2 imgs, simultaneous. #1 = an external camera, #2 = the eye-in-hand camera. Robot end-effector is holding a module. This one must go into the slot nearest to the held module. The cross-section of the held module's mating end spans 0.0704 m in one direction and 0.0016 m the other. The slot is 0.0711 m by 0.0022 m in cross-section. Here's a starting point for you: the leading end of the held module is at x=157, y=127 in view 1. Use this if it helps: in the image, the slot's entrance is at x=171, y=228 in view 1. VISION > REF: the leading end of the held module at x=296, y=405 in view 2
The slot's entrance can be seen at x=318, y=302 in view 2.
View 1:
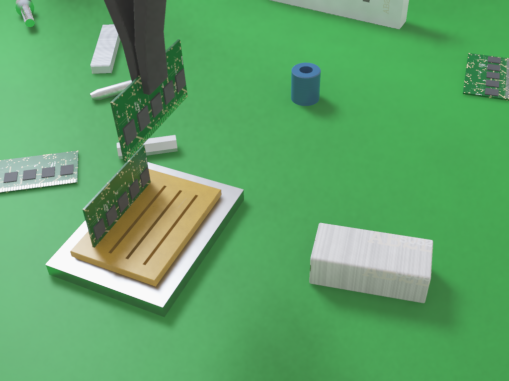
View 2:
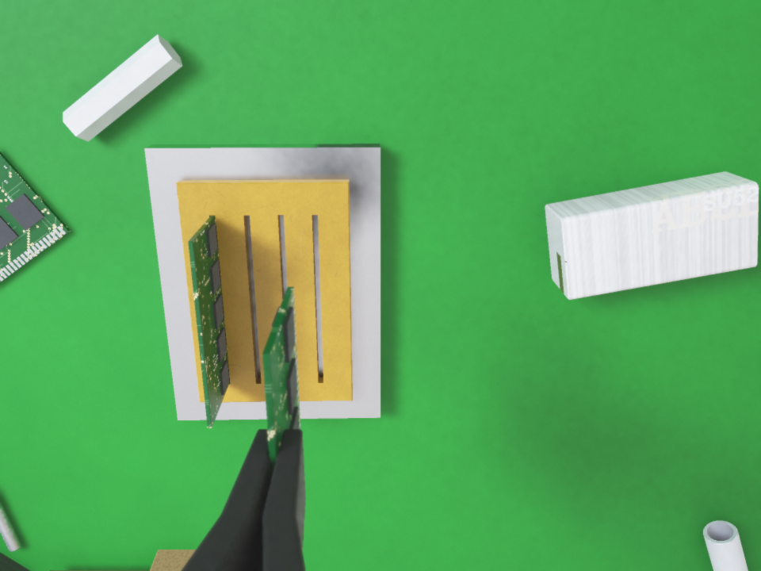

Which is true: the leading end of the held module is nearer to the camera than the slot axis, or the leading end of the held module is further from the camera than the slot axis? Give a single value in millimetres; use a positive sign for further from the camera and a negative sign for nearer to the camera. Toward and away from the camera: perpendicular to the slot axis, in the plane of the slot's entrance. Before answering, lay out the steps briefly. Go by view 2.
View 2: leading end at x=296, y=405, slot at x=318, y=302
View 1: leading end at x=157, y=127, slot at x=171, y=228
Let g be the gap along the axis, d the offset away from view 2's camera, and s the offset to the right in view 2
s ≈ -0.9 mm
In view 2 it looks 29.0 mm out along the axis: 0.37 g + 0.93 d = 29.0
In view 1 it looks 59.3 mm out along the axis: 0.71 g - 0.48 d - 0.51 s = 59.3
Solving: g = 81.9 mm, d = -1.4 mm
So: -1.4

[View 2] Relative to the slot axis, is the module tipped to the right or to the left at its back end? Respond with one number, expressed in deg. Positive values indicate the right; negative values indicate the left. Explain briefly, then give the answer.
Leading end at x=296, y=405
10 mm back along its center line: x=292, y=425
If it were straight, that would be at x=293, y=425
The difference has a component of 0.9 px to the left
At about 3.82 px/mm, that's 0.9 / 3.82 = 0.2 mm
Its back end leans asin(0.2 / 10) = 1° that way, so its leading end points to the right
So: -1

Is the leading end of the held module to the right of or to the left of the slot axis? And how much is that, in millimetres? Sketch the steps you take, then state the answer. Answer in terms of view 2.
Leading end at x=296, y=405, slot at x=318, y=302
Gap along the axis ≈ 81.3 mm
Pushed straight in, it lands at x=316, y=298
Its miss has a component of 2.4 px to the left
Scale that way ≈ 2.55 px/mm
Offset = 2.4 / 2.55 = 0.9 mm
So: Left, 0.9 mm
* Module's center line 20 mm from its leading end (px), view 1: x=152, y=98
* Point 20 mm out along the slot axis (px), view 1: x=168, y=206
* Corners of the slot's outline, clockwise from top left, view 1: x=195, y=195, x=197, y=196, x=146, y=264, x=143, y=263
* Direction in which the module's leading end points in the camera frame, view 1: [0.04, 0.75, 0.66]
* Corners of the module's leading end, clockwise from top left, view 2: x=288, y=291, x=294, y=291, x=304, y=506, x=299, y=506
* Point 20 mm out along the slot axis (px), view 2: x=314, y=323
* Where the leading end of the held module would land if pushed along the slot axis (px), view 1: x=172, y=226

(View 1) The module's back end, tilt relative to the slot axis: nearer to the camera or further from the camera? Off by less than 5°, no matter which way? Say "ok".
ok

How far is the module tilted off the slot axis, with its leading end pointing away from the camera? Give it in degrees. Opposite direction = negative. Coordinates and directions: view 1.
-1
